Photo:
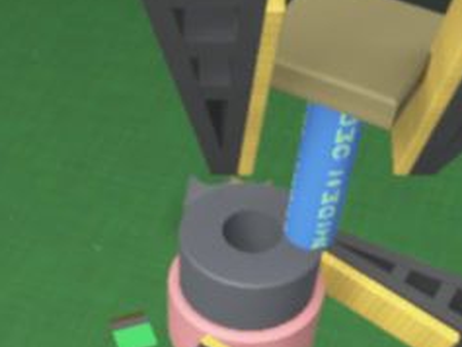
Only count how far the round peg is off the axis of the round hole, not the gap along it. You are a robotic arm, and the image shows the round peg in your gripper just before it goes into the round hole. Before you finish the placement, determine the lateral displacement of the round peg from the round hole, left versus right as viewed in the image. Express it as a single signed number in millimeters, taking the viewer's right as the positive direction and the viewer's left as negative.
+8.8 mm
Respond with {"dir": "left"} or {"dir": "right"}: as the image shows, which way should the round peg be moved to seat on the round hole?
{"dir": "left"}
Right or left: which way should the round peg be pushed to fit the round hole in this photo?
It should be pushed to the left.
